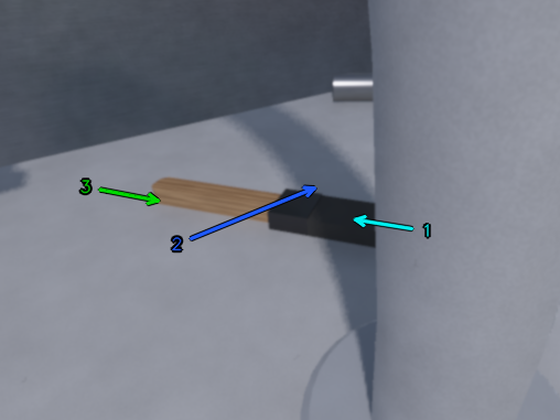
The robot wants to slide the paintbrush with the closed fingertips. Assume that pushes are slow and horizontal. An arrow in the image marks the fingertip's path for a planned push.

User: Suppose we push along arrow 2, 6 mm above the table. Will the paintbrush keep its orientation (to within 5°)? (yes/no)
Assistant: no
